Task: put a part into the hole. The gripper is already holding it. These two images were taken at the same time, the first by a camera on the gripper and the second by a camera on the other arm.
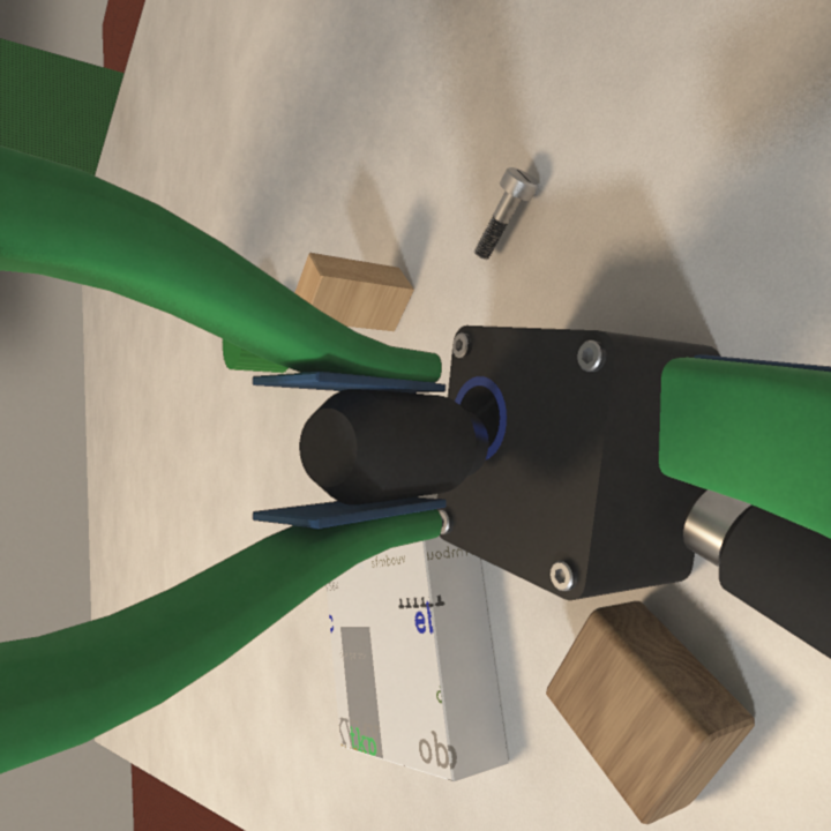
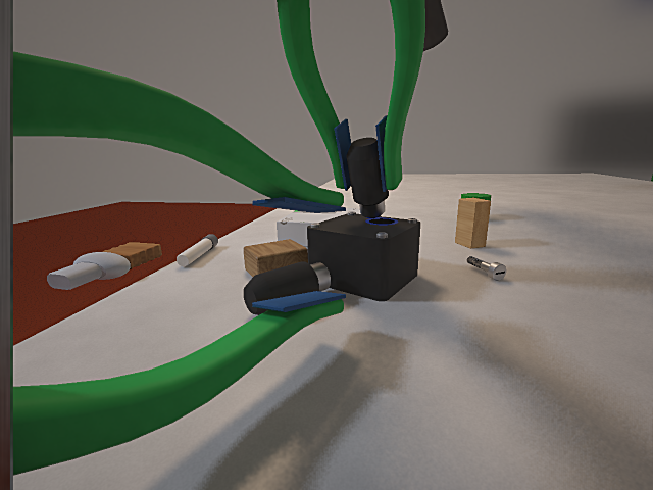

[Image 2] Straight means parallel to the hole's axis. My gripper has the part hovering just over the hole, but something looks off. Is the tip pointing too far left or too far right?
Too far right.
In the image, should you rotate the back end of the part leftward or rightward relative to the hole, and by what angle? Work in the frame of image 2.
Rightward, 7.1°
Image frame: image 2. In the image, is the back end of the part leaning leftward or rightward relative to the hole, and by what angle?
Leftward, 7.1°
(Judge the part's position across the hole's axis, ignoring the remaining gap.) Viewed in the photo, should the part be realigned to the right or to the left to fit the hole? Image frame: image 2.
Right
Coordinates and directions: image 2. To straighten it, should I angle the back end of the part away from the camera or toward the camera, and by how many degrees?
Away from the camera, 19.1 degrees
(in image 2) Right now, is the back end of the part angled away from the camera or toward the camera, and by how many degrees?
Toward the camera, 19.1 degrees
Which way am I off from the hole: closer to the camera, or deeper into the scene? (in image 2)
Deeper into the scene.
